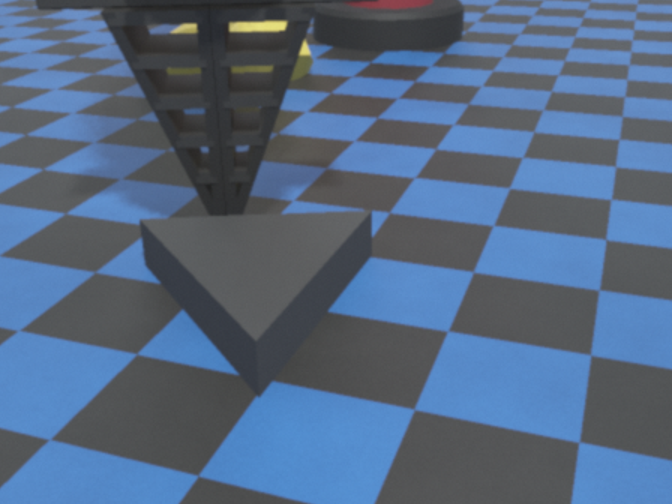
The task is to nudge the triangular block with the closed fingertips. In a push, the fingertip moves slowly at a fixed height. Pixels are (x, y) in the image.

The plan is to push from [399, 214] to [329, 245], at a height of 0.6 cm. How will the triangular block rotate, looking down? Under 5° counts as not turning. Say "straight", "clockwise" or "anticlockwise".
clockwise
